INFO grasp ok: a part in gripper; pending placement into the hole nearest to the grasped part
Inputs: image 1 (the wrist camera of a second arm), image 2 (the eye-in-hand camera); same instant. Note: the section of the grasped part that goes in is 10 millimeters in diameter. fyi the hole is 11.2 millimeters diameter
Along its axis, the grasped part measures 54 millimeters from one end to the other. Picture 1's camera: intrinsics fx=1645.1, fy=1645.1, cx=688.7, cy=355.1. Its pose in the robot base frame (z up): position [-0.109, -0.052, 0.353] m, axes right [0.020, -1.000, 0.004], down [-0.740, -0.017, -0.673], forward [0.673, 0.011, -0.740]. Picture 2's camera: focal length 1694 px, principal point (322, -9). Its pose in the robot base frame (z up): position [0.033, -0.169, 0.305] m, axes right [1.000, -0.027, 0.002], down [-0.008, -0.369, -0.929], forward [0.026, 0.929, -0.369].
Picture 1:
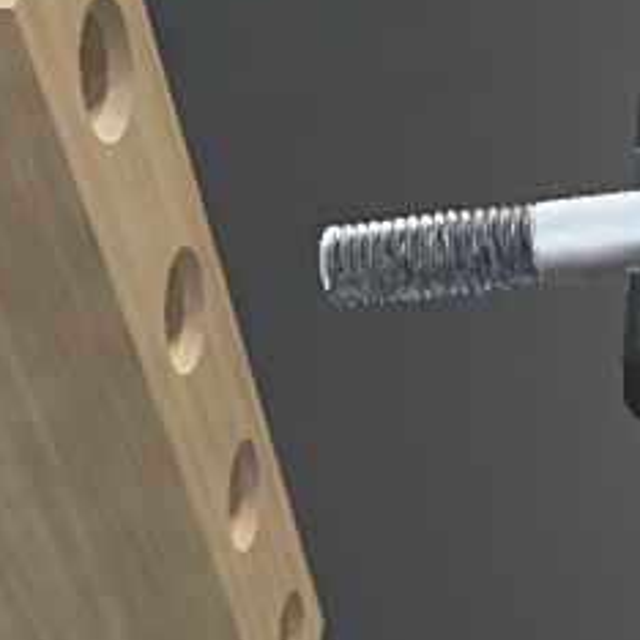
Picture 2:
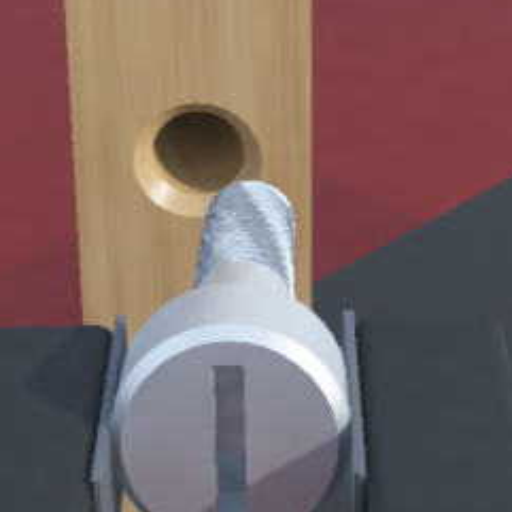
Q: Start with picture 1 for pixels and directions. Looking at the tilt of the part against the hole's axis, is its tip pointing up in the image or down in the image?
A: Down
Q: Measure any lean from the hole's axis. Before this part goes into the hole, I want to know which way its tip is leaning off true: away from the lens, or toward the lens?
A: Away from the lens
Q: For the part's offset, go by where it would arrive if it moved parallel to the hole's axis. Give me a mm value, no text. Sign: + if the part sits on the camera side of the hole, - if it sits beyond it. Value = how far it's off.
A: -4
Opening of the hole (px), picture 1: (185, 310)
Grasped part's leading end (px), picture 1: (335, 267)
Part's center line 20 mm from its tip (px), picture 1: (495, 249)
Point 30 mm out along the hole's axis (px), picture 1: (440, 314)
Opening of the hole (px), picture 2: (197, 161)
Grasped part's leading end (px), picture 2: (249, 221)
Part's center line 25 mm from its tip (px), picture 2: (242, 306)
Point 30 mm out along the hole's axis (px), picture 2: (185, 296)
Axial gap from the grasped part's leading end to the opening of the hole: 17 mm
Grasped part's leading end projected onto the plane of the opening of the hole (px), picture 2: (251, 151)
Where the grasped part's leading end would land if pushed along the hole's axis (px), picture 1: (195, 265)
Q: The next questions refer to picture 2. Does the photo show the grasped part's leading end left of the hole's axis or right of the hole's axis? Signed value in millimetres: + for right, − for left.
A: +6
